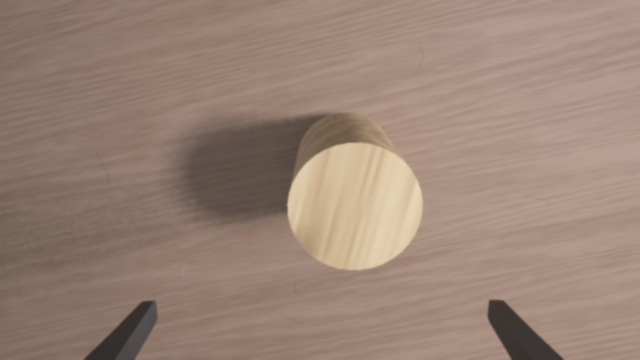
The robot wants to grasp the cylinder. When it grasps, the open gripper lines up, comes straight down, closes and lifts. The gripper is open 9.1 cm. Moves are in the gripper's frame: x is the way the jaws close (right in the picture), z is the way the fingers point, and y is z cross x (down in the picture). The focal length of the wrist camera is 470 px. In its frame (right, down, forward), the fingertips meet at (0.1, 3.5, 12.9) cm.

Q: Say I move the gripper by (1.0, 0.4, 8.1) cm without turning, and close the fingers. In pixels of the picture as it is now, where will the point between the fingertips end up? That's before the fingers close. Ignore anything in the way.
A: (344, 216)

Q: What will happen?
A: It's held firmly, and lifts cleanly.

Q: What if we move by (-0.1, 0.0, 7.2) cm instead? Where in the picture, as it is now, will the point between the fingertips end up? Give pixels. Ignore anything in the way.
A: (318, 216)

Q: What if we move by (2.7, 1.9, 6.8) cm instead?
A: (386, 261)
